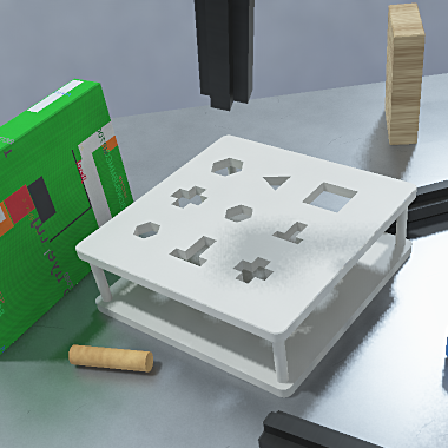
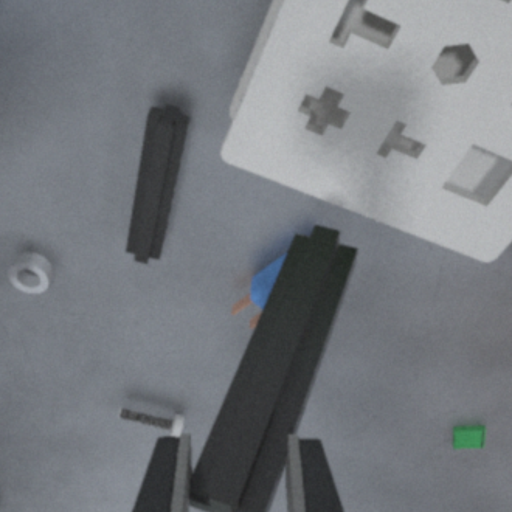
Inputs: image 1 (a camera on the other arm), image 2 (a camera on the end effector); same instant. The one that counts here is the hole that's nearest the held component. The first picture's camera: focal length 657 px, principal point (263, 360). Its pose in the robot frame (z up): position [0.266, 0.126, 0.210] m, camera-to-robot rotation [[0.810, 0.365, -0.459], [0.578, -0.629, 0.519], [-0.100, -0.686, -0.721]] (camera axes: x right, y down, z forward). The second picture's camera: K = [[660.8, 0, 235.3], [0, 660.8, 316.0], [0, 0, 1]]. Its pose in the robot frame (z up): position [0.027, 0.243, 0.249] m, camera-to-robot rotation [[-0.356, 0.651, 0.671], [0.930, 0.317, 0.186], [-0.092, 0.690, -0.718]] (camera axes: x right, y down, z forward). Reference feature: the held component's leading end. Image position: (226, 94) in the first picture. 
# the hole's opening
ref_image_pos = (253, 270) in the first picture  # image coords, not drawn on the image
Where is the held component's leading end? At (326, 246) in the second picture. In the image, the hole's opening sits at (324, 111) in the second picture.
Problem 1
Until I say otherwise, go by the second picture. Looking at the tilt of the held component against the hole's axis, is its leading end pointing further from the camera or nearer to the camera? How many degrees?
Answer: Nearer, 10 degrees
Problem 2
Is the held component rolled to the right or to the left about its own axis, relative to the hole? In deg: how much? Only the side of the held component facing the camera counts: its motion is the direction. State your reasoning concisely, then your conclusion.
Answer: Across its leading end, its midline runs from (300, 239) to (353, 252)
Matched to the hole, that would run from (302, 233) to (351, 258)
So it's rolled about 21° to the left
Final answer: Left, 21 degrees
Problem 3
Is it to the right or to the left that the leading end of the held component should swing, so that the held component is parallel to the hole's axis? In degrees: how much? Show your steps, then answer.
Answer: Leading end at (326, 246)
50 mm back along its center line: (262, 412)
If it were straight, that would be at (328, 398)
The difference has a component of 68.4 px to the left
At about 4.79 px/mm, that's 68.4 / 4.79 = 14.3 mm
Its rear end leans asin(14.3 / 50) = 17° that way, so its leading end points to the right
Final answer: Left, 17 degrees
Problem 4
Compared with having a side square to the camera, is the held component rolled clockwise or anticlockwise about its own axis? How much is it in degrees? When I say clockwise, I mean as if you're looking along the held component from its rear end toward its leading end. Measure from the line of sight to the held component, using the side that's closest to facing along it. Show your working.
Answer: Across its leading end, its midline runs from (300, 239) to (353, 252)
Square to the camera, that would run from (300, 236) to (352, 256)
So it's rolled about 10° anticlockwise
Final answer: Anticlockwise, 10 degrees
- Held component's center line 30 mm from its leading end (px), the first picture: (224, 14)
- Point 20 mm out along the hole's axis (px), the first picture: (247, 230)
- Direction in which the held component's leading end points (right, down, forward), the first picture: [-0.03, 0.43, 0.90]
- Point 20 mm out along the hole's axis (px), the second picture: (324, 141)
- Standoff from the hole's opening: 75.2 mm
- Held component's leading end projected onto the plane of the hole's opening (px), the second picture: (325, 109)
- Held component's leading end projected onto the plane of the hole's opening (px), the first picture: (251, 269)
